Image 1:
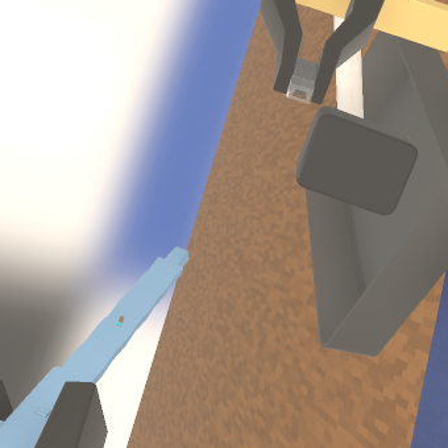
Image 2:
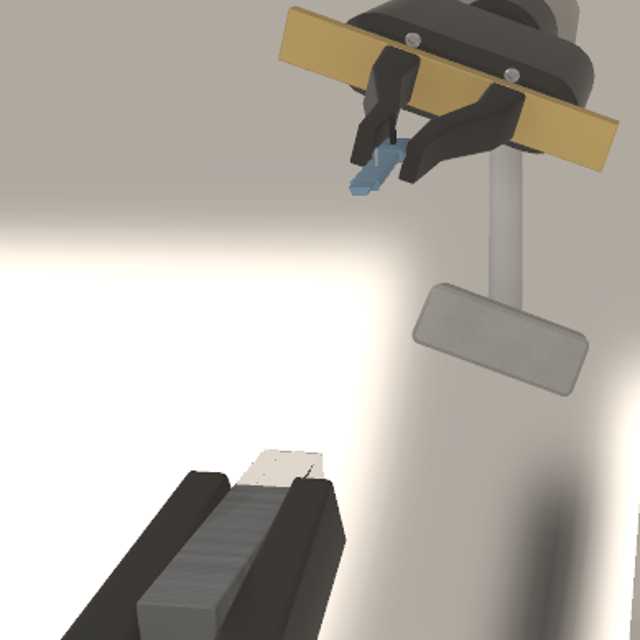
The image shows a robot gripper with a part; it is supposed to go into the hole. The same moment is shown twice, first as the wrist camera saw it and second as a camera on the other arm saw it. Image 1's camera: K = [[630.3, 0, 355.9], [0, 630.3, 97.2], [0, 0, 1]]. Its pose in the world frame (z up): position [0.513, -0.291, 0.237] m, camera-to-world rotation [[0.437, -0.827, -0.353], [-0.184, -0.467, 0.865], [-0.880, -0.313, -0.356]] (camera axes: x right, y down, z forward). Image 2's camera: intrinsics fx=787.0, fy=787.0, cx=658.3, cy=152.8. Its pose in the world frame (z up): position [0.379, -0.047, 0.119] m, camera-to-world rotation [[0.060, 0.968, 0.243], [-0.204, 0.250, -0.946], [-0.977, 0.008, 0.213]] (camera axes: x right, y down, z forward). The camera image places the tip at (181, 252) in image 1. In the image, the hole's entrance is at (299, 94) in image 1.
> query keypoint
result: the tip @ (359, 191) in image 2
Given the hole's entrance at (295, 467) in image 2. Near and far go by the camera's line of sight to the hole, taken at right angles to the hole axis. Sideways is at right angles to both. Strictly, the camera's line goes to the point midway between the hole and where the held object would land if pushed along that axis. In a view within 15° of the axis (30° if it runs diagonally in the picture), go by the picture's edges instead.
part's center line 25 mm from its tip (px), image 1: (122, 322)
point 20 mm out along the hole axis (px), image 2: (357, 382)
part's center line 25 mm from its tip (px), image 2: (378, 168)
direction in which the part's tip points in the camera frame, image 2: [0.19, 0.17, -0.97]
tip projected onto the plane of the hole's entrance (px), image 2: (143, 355)
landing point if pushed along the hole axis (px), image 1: (232, 117)
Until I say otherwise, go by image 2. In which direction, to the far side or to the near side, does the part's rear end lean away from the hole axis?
far side
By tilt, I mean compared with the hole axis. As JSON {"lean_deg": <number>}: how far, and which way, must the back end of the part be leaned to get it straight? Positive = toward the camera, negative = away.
{"lean_deg": 11}
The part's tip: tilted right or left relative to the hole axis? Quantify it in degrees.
5° right
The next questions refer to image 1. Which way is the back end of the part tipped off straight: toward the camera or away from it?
The back end is tipped toward the camera.
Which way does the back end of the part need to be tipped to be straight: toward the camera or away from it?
The back end needs to be tipped away from the camera.
